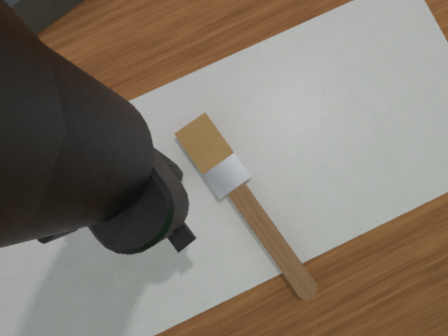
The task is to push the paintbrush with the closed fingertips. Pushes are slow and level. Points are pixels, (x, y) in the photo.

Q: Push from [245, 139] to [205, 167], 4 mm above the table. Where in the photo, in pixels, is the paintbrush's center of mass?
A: [240, 194]

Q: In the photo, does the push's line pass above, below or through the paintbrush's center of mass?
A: Above it

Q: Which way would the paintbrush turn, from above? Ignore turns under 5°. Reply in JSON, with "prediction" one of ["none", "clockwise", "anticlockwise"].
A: {"prediction": "anticlockwise"}
